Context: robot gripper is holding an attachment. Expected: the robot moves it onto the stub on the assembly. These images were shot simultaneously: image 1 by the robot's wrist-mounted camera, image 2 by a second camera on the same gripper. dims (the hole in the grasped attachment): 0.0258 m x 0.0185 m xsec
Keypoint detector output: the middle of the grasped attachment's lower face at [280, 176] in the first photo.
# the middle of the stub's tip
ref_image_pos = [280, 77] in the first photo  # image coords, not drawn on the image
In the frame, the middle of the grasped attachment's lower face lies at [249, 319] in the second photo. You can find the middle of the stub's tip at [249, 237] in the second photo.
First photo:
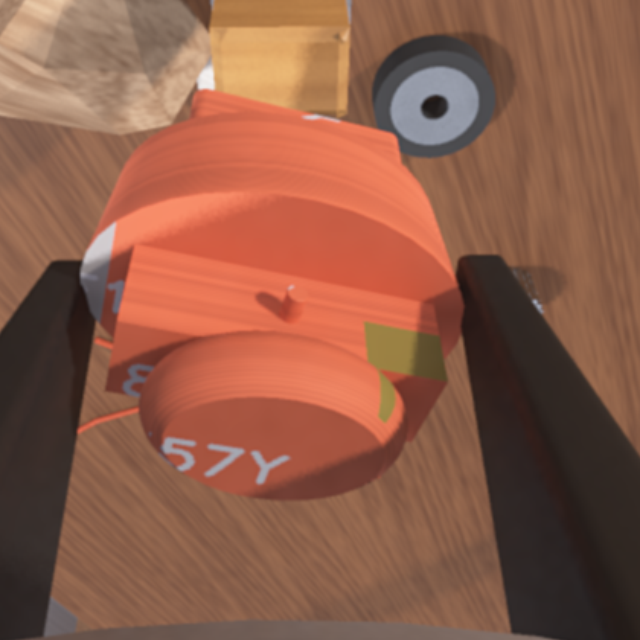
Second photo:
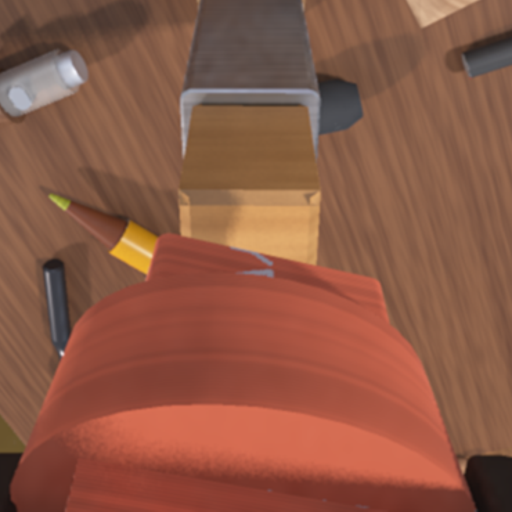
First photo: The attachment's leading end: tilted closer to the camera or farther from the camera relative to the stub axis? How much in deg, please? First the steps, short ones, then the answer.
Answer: If it were straight, the attachment would be seen about 35° from end-on
It's seen about 34° from end-on
Its back end leans 35 - 34 = 1° closer to the camera, so its leading end points farther from the camera
Final answer: 1° farther
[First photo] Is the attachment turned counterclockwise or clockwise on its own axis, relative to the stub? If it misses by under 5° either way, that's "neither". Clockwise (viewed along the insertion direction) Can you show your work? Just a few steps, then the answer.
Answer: Across its leading end, its midline runs from [181, 153] to [374, 197]
Matched to the stub, that would run from [180, 176] to [379, 175]
So it's rolled about 16° clockwise
Final answer: Clockwise
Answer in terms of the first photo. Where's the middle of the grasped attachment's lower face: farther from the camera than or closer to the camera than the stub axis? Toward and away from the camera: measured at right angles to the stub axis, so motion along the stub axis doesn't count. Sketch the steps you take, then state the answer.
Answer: The first photo: leading end at [280, 176], stub at [280, 77]
The second photo: leading end at [249, 319], stub at [249, 237]
Let g be the gap along the axis, d the offset away from the first photo's camera, and s the offset to the right in the first photo
s ≈ 0.0 mm
In the first photo it looks 15.5 mm out along the axis: 0.47 g + 0.88 d = 15.5
In the second photo it looks 11.9 mm out along the axis: 0.6 g - 0.8 d - 0.02 s = 11.9
Solving: g = 25.3 mm, d = 4.1 mm
Final answer: Farther
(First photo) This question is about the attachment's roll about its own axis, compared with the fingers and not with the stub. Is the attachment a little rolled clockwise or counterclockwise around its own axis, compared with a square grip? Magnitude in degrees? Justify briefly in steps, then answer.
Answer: Across its leading end, its midline runs from [181, 153] to [374, 197]
Square in the fingers, that would run from [180, 176] to [379, 175]
So it's rolled about 16° clockwise
Final answer: 16° clockwise
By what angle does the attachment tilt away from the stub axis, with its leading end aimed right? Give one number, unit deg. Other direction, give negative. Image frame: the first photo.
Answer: 0
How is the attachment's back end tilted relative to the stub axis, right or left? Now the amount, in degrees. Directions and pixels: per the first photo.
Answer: 0°
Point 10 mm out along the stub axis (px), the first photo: [280, 105]
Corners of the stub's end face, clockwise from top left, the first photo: [210, 34], [349, 33], [345, 118], [217, 119]
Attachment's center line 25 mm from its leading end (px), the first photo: [278, 278]
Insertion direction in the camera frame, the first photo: [-0.02, -0.67, 0.75]
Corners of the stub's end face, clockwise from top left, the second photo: [179, 197], [319, 197], [315, 274], [183, 274]
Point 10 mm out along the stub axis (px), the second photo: [249, 273]
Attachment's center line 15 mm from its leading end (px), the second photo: [249, 403]
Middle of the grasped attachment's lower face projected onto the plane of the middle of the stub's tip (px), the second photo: [250, 218]
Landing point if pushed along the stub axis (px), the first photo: [280, 98]
